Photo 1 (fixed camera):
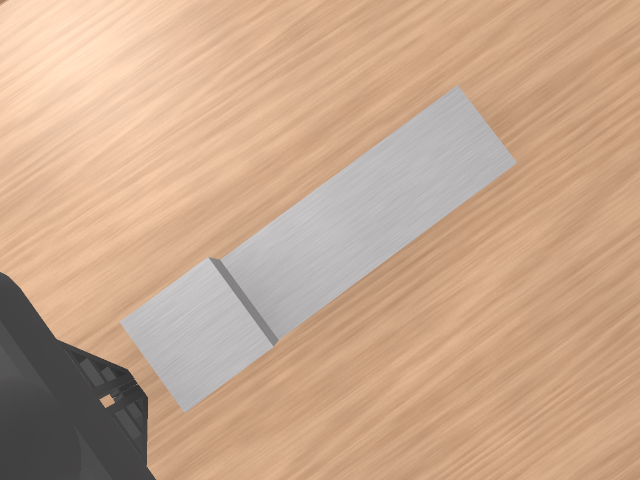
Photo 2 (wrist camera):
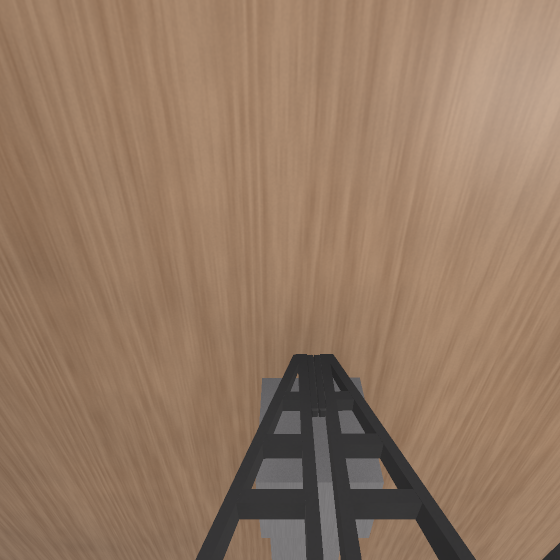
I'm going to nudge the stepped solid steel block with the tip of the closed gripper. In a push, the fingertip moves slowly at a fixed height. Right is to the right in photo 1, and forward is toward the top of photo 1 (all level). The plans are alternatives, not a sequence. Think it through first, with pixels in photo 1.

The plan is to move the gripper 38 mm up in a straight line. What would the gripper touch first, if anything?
Path of the gripper's tip: (134, 386) to (105, 402)
Height above the table: 8 mm to 46 mm
Nothing is in the way.
Answer: Nothing

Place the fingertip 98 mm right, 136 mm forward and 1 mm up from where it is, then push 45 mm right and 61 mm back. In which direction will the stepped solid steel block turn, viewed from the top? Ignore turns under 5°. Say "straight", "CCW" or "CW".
Center of mass: (287, 271)
Path: (368, 65) to (475, 205)
Looking along the push, its line passes 80 mm left of the center of mass.
Pushing on the left turns it clockwise.
Answer: CW
